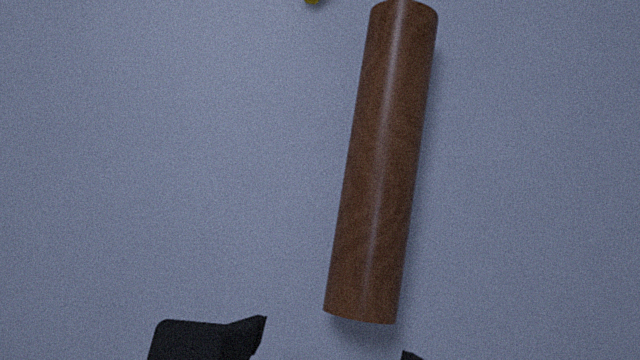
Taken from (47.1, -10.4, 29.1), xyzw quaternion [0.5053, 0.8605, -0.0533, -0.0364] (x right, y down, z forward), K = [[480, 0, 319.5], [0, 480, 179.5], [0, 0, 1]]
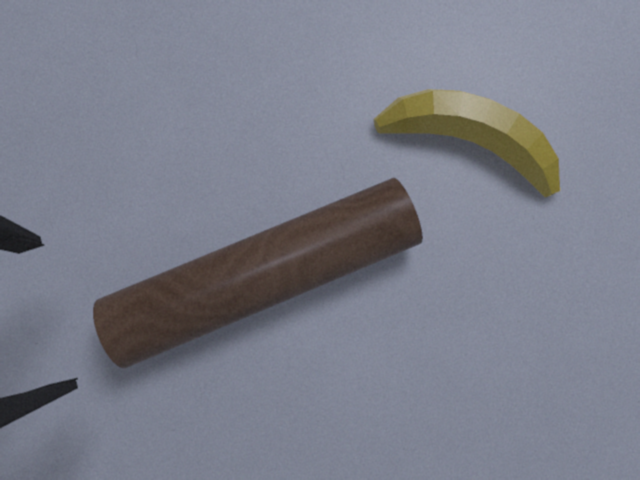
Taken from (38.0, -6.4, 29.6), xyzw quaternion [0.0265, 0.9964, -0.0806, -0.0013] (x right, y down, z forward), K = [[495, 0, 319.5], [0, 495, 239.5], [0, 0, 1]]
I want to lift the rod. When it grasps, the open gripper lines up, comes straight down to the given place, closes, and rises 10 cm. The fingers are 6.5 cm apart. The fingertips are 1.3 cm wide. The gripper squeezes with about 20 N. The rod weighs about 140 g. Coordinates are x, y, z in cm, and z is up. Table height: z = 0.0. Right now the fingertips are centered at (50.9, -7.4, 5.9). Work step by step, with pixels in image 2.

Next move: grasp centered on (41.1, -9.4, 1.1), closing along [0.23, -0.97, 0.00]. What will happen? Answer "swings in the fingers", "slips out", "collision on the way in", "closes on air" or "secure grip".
Open fingertips: (250, 218) and (280, 326)
Their height above the table: 1.1 cm
Way in: clear.
The fingers overlap it by 2.9 cm from their tips.
Width at the pads: 4.1 cm
Once gripped, the pads press on it about 5° from head-on.
Weight: about 140 g
Center of mass: (262, 270), 0.1 cm horizontally from the middle of where it's gripped
The pads can hold that.
Answer: secure grip
